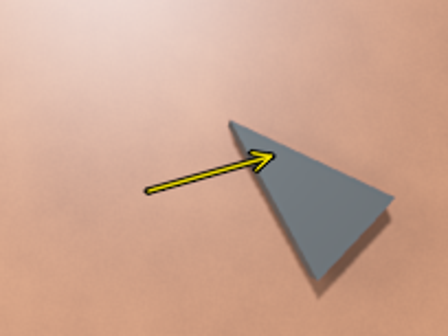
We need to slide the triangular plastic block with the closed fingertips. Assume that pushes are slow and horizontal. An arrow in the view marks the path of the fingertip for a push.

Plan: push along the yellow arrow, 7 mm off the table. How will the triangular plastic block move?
It slides, and turns clockwise by about 30° (seen from above).

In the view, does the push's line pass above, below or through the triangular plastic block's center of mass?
Above it

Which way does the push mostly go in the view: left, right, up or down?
right

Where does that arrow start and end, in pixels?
From (147, 191) to (270, 156)
